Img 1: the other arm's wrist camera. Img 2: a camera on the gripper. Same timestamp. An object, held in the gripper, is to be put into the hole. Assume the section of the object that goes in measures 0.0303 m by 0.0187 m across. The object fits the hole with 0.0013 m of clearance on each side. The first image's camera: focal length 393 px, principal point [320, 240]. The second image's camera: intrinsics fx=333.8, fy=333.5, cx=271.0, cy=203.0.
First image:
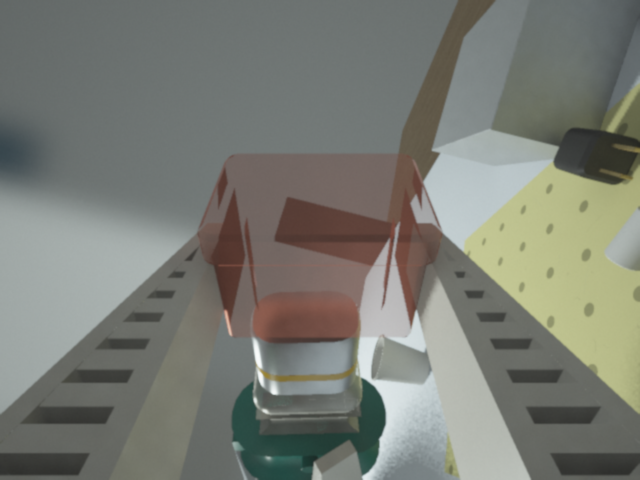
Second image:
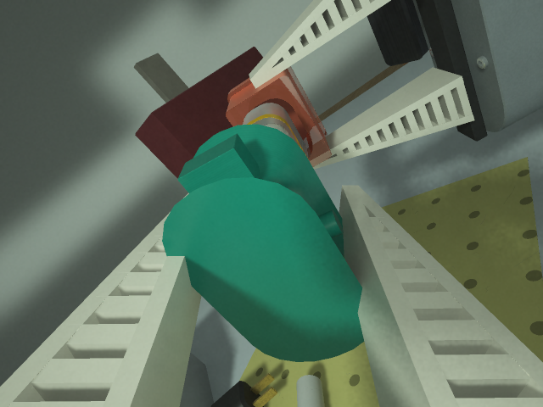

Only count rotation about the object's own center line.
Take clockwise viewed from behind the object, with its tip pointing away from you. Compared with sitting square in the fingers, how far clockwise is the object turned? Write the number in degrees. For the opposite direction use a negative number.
-29

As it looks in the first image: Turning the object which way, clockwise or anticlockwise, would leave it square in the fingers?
anticlockwise

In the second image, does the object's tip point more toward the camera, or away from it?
away

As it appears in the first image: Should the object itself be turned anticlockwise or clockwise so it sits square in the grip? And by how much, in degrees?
anticlockwise, 29°

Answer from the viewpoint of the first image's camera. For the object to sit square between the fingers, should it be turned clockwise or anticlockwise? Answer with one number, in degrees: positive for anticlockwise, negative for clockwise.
29
